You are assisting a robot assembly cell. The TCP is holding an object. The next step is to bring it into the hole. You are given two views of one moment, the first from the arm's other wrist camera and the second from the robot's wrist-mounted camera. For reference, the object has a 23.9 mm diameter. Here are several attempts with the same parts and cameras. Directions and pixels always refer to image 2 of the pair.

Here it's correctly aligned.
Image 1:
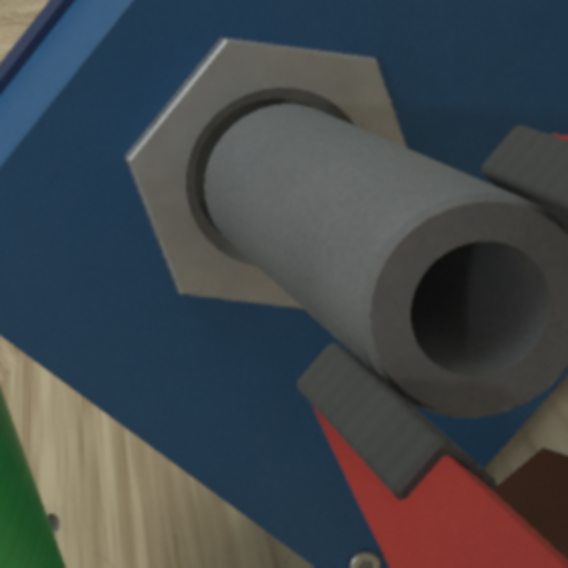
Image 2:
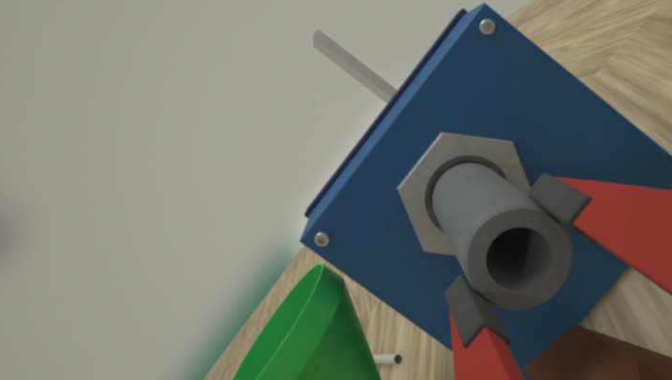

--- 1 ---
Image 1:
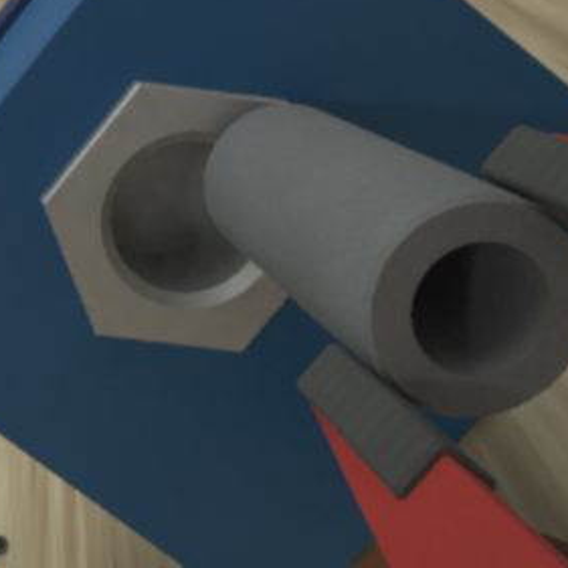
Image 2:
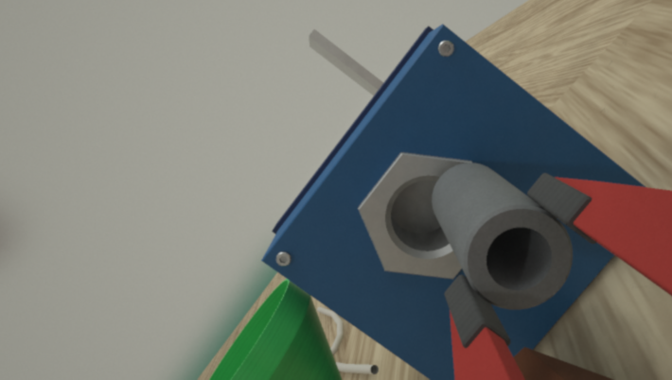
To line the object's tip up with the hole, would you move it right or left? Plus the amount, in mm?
left, 12.6 mm
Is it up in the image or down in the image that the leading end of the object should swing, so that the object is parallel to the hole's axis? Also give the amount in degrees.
0.0°
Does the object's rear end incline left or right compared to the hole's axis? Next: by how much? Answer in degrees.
0.0°
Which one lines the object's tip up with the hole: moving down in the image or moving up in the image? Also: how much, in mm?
down, 6.7 mm
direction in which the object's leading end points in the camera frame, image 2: [-0.02, -0.15, 0.99]
